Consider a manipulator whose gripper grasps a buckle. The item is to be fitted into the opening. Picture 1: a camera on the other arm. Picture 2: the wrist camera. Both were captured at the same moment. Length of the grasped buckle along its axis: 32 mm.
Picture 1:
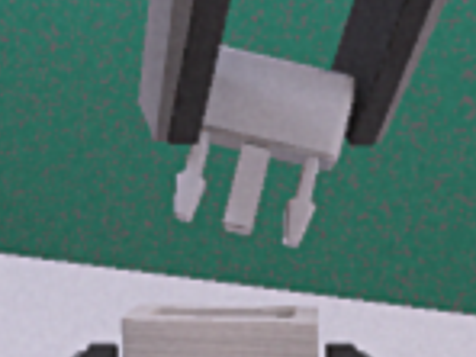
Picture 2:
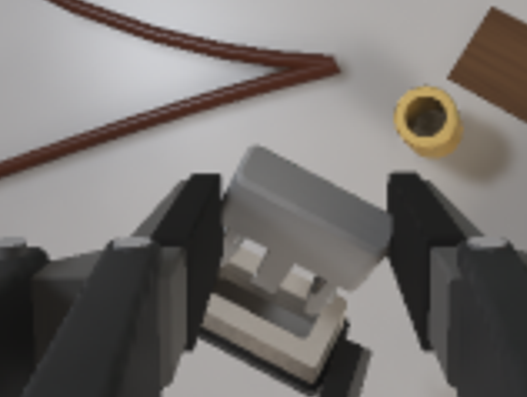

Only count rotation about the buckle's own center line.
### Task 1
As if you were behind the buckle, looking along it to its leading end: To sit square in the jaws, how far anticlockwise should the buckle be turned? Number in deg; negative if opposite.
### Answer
22
